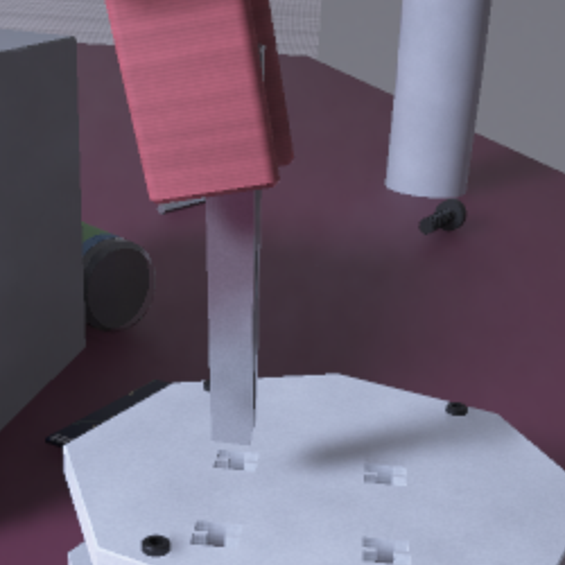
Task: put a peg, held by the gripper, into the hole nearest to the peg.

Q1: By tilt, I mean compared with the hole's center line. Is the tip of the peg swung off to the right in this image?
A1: Yes.
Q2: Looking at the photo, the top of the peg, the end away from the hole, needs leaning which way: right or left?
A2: right
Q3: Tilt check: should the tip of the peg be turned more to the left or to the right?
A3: left
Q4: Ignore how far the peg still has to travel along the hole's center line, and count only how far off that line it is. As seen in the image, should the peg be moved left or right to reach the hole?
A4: Right
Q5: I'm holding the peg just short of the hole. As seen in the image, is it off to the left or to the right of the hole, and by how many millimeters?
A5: To the left, 1 mm
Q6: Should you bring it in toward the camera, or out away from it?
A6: Out away from it
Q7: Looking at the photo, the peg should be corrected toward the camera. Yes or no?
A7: No
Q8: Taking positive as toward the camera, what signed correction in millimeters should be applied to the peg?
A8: -10 mm
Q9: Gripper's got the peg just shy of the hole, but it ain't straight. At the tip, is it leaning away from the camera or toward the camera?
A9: Away
